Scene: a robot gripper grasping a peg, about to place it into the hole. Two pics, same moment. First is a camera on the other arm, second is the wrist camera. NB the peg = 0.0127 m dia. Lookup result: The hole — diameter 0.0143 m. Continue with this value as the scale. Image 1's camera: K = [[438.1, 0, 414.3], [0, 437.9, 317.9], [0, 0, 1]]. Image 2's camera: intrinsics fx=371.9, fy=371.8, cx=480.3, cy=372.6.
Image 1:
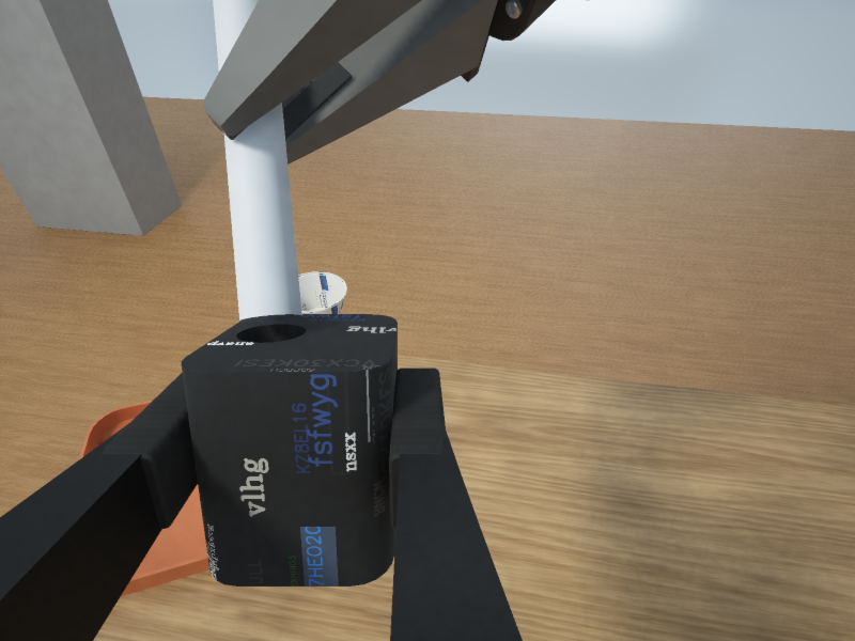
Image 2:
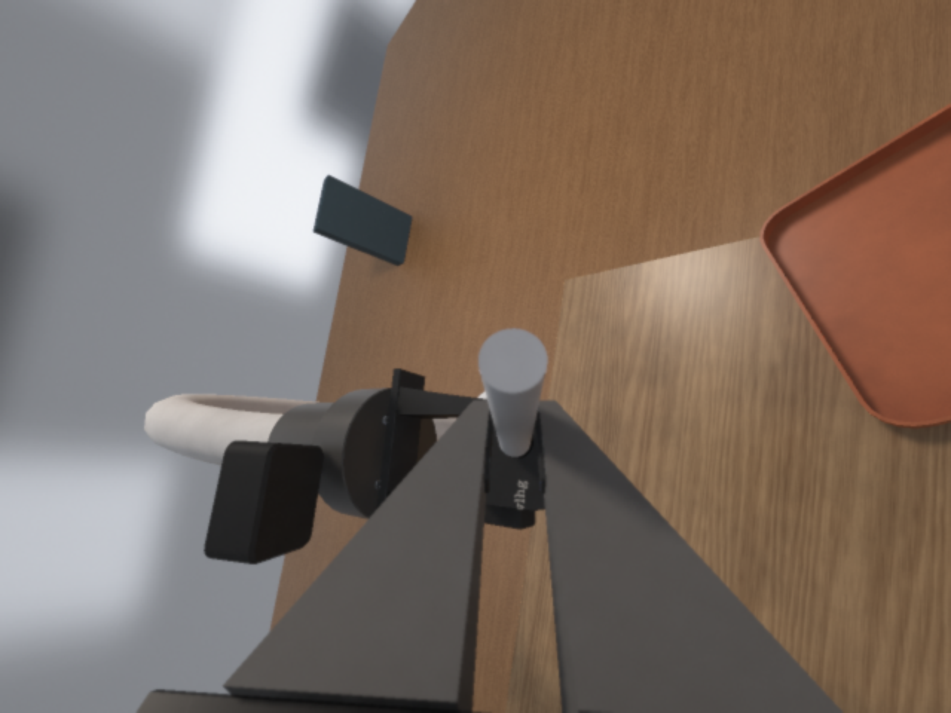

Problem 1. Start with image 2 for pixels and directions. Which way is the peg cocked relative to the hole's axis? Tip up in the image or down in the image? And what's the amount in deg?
9 deg down
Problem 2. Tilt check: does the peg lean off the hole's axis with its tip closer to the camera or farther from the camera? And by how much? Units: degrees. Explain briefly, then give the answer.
Tip at (514, 441)
50 mm back along its center line: (513, 412)
If it were straight, that would be at (457, 429)
The difference has a component of 47.5 px closer to the camera
At about 3.14 px/mm, that's 47.5 / 3.14 = 15.1 mm
Its back end leans asin(15.1 / 50) = 18° that way, so its tip points farther from the camera
=> 18 deg farther
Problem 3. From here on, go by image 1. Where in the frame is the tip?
(271, 318)
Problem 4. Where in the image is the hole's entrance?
(271, 332)
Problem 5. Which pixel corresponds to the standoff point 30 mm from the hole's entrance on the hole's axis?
(259, 187)
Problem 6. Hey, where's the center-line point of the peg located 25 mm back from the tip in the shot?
(261, 205)
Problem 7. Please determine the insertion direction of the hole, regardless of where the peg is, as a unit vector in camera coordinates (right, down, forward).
[0.00, 0.97, 0.25]
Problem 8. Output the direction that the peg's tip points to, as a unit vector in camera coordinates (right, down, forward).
[0.12, 0.99, -0.08]
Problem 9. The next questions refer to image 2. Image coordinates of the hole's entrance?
(517, 441)
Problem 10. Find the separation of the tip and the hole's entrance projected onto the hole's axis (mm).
3.1
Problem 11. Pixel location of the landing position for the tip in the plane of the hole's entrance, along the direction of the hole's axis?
(517, 441)
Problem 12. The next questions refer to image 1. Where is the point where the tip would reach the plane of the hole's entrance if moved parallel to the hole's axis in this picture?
(272, 332)
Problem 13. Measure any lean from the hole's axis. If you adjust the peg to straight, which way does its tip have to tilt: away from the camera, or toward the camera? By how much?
Away from the camera, 20 degrees
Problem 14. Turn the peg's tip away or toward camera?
away
